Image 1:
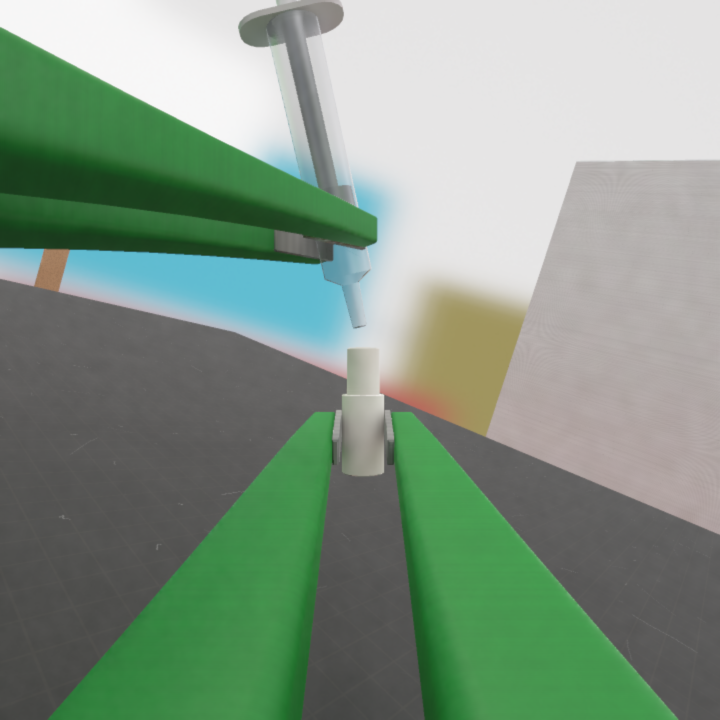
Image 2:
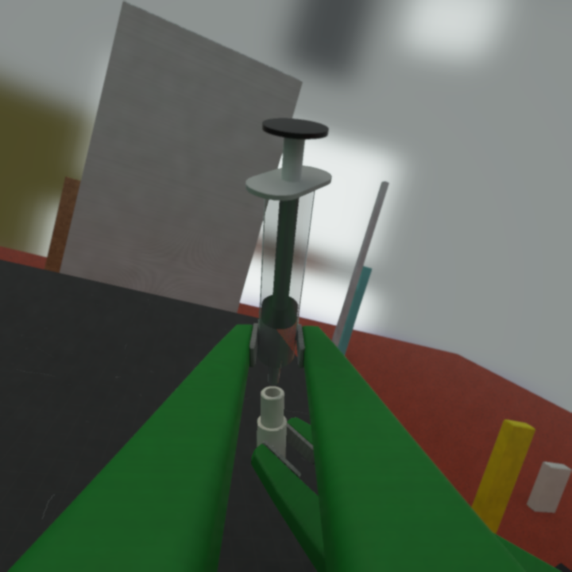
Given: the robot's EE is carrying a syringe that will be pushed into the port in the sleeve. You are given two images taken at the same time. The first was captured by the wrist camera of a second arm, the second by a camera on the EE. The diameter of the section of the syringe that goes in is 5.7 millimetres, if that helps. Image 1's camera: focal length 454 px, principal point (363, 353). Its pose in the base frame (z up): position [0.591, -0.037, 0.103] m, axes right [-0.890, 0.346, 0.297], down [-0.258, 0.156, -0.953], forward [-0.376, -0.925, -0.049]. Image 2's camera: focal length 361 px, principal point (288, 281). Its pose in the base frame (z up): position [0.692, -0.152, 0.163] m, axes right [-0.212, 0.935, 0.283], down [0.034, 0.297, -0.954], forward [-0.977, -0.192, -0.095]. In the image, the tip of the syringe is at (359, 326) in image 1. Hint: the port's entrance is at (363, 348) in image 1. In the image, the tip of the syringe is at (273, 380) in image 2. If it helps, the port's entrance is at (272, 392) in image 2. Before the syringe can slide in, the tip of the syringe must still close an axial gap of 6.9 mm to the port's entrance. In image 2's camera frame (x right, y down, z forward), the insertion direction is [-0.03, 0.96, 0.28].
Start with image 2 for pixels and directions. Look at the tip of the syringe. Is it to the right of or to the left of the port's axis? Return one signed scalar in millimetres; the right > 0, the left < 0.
0
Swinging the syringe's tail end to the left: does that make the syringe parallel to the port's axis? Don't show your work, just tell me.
yes
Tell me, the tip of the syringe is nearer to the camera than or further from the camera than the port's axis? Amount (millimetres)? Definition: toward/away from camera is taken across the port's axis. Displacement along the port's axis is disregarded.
nearer, 2 mm
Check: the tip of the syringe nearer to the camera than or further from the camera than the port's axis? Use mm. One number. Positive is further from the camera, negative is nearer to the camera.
-2
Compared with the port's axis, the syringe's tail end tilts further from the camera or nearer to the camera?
nearer
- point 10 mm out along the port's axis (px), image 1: (363, 317)
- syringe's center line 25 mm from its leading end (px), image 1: (342, 250)
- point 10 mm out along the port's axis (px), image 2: (272, 372)
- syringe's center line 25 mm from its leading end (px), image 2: (276, 339)
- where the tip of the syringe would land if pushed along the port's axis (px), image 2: (273, 394)
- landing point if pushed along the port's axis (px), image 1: (359, 347)
